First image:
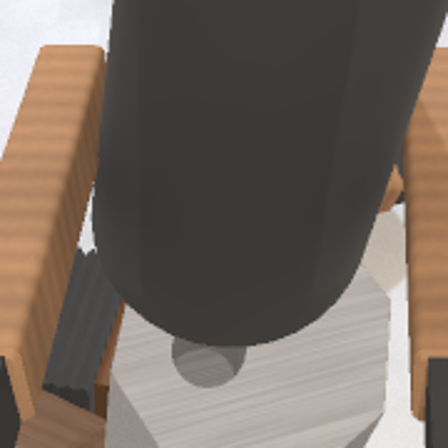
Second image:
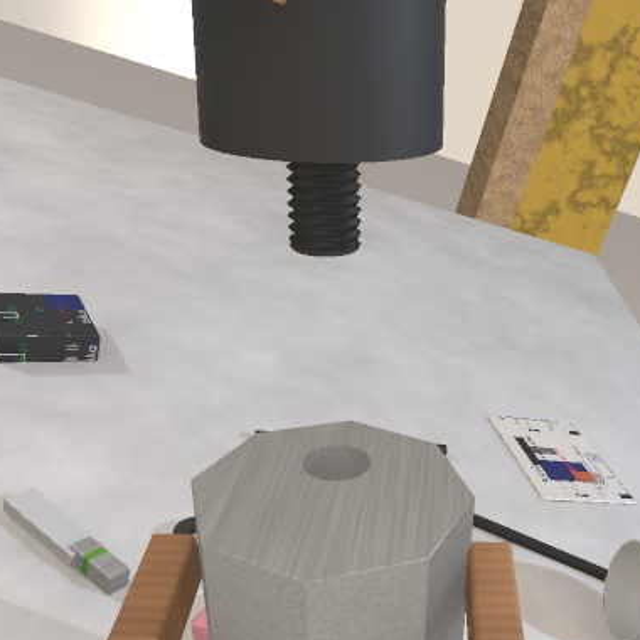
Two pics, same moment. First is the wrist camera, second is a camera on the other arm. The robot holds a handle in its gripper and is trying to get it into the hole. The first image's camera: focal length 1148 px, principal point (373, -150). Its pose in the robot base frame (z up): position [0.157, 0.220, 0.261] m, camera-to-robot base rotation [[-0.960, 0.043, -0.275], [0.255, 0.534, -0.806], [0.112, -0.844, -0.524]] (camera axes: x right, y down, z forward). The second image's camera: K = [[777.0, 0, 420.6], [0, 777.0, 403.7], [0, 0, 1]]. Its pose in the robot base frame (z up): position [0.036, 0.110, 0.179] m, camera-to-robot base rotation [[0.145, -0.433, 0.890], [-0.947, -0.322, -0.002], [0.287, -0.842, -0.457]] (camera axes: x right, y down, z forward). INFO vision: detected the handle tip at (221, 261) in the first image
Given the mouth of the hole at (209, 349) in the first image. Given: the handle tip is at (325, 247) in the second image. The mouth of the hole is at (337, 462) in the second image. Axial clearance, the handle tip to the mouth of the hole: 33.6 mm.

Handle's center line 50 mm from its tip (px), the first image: (274, 22)
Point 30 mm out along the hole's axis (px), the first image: (230, 258)
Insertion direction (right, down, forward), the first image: [-0.19, 0.68, 0.70]
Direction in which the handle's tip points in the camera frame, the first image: [-0.19, 0.68, 0.70]
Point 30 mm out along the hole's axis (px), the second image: (334, 277)
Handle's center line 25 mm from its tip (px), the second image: (321, 49)
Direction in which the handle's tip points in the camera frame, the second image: [-0.04, 0.89, 0.46]
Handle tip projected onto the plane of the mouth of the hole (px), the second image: (329, 455)
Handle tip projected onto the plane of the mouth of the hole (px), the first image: (198, 363)

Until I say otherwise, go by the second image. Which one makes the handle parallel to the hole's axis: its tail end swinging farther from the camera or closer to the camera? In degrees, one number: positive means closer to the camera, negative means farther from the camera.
0.0

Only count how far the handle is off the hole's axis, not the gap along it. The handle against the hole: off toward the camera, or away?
away

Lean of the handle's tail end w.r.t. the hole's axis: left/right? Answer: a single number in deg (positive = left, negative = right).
0.0
